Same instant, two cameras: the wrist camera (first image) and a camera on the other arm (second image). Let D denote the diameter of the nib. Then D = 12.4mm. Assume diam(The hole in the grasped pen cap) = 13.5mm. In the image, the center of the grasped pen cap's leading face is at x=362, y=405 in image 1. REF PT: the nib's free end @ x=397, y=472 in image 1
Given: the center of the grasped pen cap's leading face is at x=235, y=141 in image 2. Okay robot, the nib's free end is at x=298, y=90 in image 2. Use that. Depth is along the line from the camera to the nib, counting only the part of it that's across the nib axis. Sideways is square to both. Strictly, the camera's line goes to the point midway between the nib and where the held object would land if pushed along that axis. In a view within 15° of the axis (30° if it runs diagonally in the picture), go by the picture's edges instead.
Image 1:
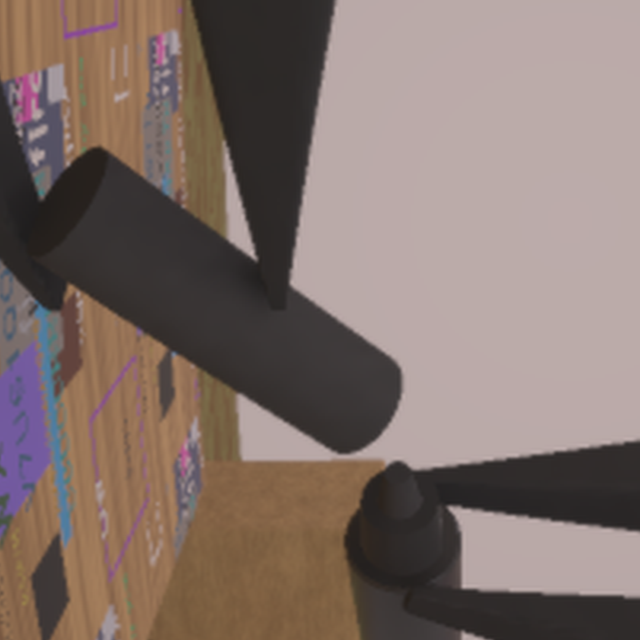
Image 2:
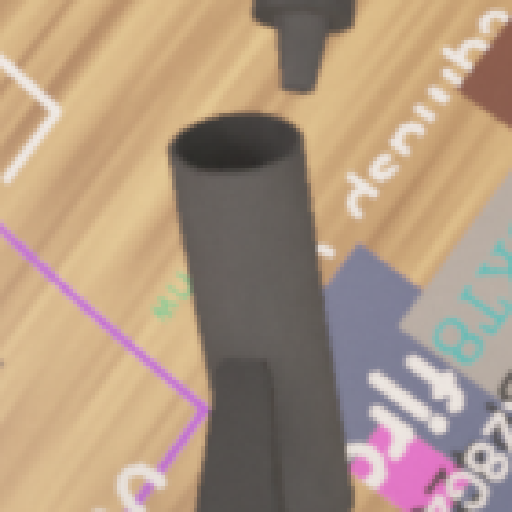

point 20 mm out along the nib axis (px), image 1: x=391, y=387
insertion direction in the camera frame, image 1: [-0.07, 0.68, 0.73]
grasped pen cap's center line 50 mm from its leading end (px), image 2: x=293, y=492
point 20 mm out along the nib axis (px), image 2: x=288, y=279
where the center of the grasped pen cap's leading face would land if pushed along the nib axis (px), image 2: x=238, y=98
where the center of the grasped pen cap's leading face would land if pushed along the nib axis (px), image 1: x=365, y=424
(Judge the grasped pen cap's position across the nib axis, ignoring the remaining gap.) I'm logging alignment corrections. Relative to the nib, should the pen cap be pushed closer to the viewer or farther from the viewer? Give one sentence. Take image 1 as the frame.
It should be pushed closer to the viewer.
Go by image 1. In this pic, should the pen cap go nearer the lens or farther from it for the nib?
Nearer
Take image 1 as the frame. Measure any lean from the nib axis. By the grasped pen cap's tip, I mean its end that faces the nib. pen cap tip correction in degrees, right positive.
-39
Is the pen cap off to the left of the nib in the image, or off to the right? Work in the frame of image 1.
It's off to the left.
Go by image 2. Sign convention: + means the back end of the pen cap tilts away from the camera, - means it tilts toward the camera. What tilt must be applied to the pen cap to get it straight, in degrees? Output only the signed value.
-38
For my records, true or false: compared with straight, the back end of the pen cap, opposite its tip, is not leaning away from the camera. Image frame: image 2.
False
